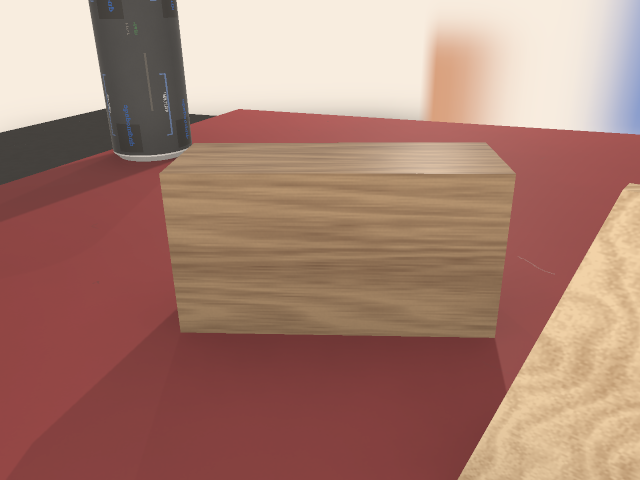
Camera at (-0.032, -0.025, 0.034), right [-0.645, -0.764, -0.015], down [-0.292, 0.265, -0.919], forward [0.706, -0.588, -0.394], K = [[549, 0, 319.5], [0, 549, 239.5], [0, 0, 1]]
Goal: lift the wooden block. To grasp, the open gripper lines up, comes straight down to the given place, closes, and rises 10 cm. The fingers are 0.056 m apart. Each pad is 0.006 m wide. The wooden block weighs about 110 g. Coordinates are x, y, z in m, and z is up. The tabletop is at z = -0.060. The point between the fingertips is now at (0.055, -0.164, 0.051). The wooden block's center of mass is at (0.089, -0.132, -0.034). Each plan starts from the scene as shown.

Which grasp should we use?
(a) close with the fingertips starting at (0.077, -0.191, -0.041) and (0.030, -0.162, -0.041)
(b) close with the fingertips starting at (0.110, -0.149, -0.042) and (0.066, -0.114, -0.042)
(b)

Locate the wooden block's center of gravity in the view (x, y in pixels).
(336, 235)

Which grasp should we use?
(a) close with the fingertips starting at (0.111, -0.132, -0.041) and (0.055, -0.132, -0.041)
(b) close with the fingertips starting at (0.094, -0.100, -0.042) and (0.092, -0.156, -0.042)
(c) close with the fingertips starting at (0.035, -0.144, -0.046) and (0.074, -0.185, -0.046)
(c)

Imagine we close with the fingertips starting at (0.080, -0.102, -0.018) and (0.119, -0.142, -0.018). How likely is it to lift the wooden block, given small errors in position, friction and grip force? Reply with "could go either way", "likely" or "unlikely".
likely
